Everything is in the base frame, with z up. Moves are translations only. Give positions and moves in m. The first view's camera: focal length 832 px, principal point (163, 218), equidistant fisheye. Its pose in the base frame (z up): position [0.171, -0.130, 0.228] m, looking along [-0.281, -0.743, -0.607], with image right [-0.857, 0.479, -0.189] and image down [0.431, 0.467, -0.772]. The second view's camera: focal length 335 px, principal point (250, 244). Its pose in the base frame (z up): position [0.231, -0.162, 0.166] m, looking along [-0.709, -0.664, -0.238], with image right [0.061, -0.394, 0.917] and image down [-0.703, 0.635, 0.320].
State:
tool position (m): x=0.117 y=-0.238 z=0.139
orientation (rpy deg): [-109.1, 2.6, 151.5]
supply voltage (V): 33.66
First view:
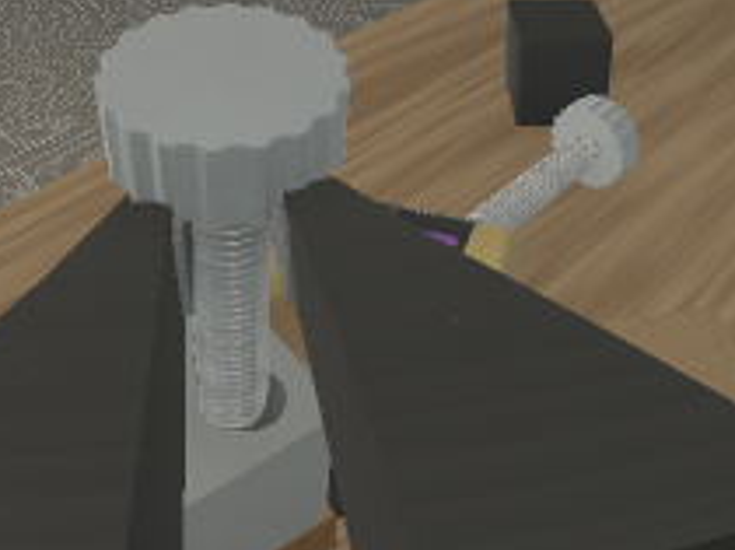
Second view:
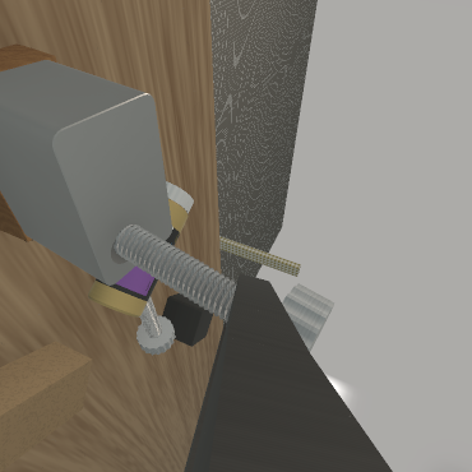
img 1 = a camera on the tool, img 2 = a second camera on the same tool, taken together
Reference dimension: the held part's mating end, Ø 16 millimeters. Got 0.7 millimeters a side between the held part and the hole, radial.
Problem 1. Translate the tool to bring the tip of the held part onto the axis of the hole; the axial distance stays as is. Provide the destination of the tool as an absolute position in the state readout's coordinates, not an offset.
x=0.113 y=-0.237 z=0.139
